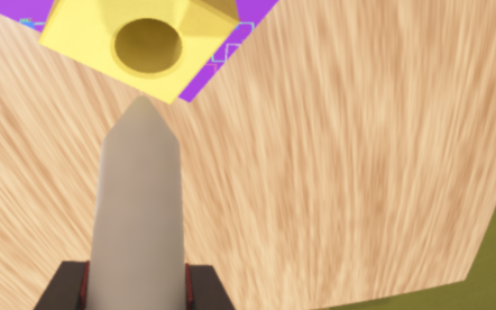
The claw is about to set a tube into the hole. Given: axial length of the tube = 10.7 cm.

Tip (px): [142, 102]
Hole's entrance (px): [148, 49]
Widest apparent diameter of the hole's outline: 69 px
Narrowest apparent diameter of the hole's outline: 55 px
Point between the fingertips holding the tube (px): [137, 270]
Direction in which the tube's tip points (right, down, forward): [0.04, -0.72, 0.70]
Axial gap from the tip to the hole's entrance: 30 mm
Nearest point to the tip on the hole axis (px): [144, 97]
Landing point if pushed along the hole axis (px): [146, 53]
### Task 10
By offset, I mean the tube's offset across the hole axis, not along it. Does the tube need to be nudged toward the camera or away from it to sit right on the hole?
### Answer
Toward it
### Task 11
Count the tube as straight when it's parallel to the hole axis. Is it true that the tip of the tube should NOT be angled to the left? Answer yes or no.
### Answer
yes
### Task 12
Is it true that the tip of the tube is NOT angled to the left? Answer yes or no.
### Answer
no
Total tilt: 2 degrees
